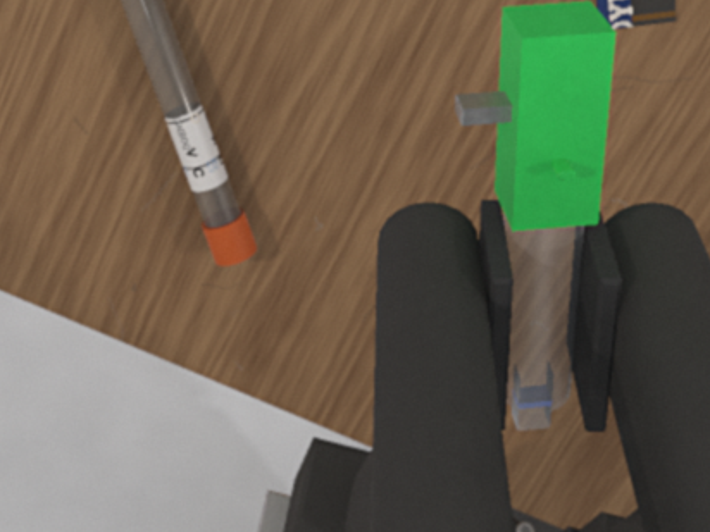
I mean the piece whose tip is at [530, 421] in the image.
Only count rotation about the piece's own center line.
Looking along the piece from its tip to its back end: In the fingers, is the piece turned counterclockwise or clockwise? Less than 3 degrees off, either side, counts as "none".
clockwise

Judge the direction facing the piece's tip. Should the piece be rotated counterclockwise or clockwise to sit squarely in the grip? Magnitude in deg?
9 degrees counterclockwise

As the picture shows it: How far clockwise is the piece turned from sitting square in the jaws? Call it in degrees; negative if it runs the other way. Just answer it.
-9
